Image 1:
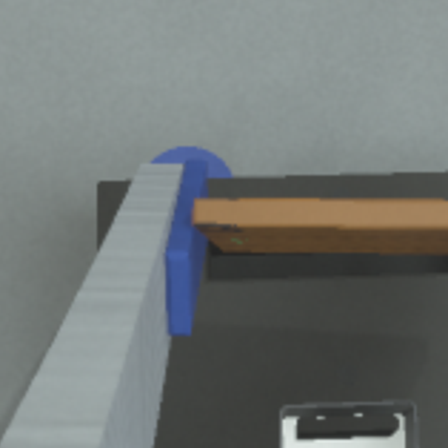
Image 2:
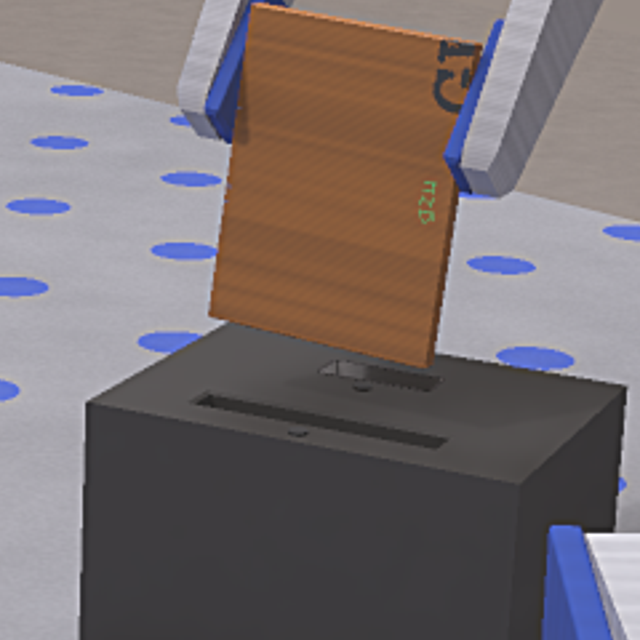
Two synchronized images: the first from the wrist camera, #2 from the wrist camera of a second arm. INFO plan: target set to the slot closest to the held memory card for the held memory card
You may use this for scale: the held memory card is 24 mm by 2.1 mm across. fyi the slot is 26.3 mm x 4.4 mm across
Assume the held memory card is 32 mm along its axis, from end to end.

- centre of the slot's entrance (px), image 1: (342, 252)
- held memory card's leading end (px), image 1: (354, 241)
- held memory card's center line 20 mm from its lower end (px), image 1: (354, 225)
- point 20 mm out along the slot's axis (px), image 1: (352, 212)
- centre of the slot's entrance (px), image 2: (319, 418)
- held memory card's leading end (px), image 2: (318, 341)
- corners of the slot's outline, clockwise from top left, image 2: (191, 402), (209, 391), (450, 435), (434, 448)
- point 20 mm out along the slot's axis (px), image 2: (329, 225)
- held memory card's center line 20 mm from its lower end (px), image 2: (347, 144)
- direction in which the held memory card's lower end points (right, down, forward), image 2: [-0.14, 0.97, 0.18]
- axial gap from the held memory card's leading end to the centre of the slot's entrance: 7.9 mm
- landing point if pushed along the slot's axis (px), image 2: (314, 416)
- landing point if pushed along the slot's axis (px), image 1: (350, 256)
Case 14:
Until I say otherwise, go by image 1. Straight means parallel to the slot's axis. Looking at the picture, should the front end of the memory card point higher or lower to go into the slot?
lower
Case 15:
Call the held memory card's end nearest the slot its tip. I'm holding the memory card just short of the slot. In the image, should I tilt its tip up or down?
Down
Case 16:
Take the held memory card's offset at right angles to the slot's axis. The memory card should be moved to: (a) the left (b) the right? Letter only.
a
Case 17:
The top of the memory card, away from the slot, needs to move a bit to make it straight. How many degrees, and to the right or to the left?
3° to the right
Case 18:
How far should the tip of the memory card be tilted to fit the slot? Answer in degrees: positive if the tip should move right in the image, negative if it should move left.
-3°
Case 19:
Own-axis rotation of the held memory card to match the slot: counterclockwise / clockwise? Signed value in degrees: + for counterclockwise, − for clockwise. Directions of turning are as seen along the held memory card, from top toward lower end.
3
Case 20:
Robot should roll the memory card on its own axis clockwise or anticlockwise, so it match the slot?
anticlockwise
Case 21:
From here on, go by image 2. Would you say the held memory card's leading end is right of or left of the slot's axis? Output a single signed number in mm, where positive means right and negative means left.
-0.5
